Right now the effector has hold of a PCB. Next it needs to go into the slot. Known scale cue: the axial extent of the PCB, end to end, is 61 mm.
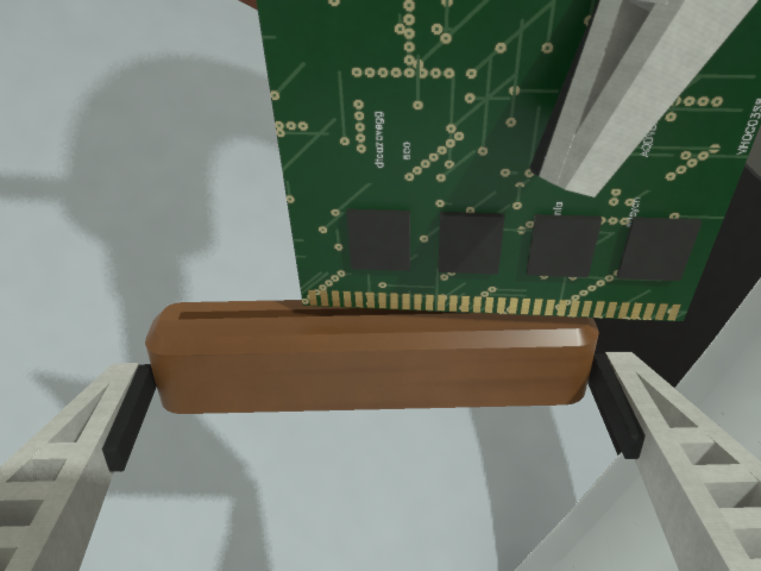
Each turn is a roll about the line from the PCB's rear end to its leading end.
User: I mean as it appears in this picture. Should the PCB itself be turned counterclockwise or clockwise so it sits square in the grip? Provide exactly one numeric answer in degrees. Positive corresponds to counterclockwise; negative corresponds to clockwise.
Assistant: 32
